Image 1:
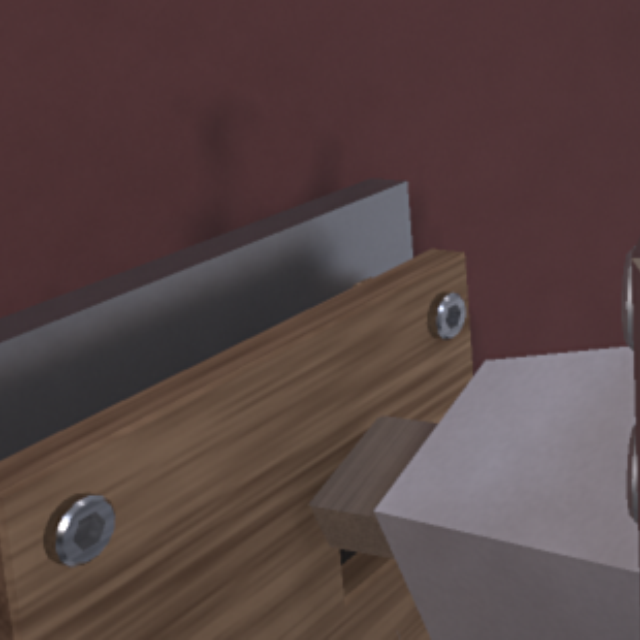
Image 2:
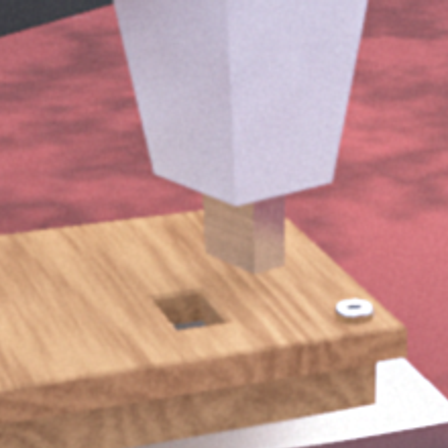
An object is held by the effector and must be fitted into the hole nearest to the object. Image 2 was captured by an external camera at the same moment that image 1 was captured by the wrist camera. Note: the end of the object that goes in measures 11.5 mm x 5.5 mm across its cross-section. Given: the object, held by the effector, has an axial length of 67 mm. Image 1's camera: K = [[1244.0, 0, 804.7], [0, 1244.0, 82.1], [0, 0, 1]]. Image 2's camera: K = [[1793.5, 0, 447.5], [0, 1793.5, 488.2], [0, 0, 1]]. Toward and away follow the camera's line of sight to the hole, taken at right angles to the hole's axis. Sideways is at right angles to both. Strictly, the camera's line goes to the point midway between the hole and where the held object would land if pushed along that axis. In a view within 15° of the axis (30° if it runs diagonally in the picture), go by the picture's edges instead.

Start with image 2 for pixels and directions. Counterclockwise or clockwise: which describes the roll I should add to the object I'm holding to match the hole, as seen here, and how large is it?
Clockwise, 20°.
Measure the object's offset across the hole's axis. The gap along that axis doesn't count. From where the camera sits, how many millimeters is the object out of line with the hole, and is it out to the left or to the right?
8.1 mm, to the right
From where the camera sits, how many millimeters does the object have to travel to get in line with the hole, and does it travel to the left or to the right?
8.1 mm, to the left
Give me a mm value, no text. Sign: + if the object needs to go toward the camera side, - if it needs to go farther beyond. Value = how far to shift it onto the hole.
10.5
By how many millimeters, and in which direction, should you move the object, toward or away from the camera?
10.5 mm toward the camera
